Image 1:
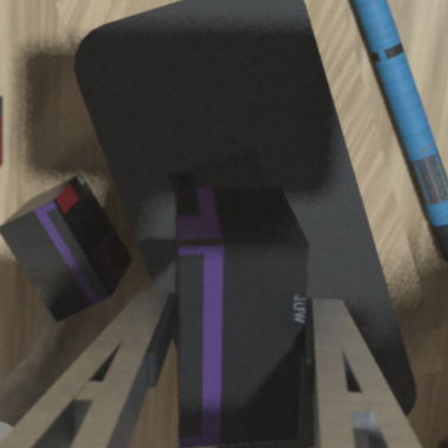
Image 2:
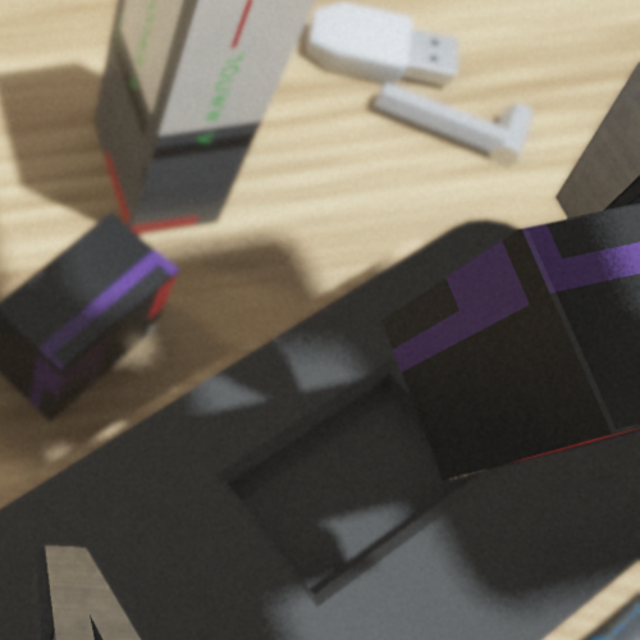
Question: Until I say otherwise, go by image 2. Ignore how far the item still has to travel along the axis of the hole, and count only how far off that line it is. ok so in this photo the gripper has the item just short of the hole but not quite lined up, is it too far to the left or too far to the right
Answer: too far to the right
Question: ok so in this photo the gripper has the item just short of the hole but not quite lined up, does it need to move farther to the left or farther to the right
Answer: farther to the left
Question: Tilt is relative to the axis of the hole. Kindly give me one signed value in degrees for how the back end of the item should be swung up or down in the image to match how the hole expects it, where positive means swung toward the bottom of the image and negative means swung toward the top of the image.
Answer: -10°
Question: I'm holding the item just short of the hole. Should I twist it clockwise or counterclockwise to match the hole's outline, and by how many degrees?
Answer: Counterclockwise, 19 degrees.
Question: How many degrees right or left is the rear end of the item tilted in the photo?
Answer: 2° right.
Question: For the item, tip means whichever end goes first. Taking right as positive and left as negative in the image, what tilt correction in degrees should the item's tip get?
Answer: 2°
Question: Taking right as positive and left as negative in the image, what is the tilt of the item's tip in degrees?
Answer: -2°
